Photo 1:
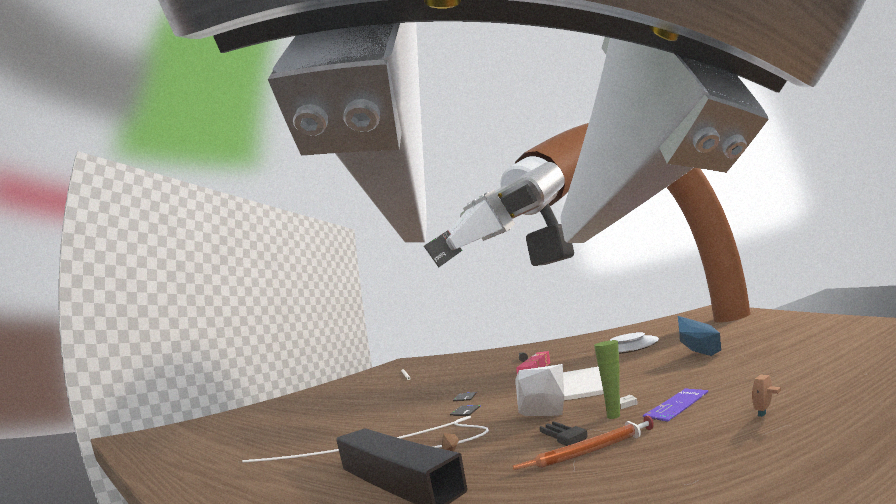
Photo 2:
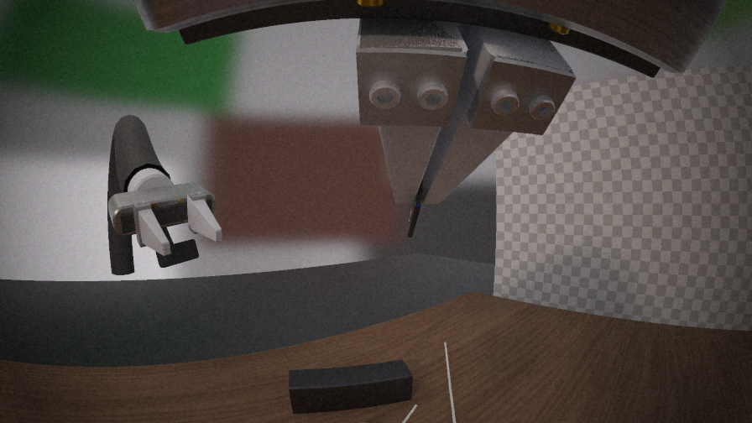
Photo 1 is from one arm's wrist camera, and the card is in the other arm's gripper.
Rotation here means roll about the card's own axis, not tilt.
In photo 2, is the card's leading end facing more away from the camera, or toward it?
Away

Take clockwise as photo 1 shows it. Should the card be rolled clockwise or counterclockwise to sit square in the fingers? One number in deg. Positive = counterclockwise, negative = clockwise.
-7

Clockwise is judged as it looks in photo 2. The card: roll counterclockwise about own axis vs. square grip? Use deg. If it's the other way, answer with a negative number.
-7

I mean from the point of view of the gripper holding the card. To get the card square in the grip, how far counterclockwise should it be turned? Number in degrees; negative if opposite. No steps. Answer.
7

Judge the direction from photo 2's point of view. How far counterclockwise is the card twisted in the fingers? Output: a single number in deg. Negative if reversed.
-7
